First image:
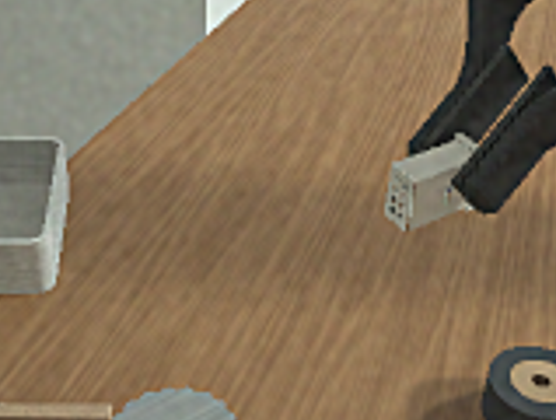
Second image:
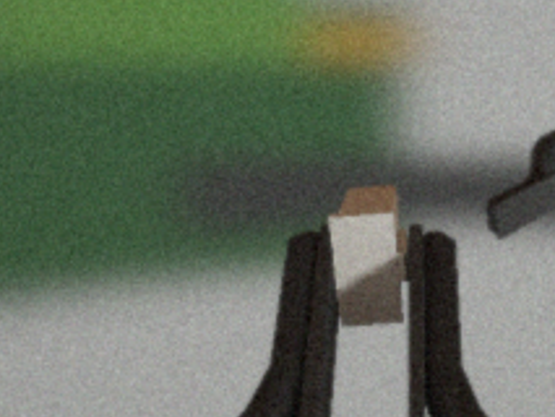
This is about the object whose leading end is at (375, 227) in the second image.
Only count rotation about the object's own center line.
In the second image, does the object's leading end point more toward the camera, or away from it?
away
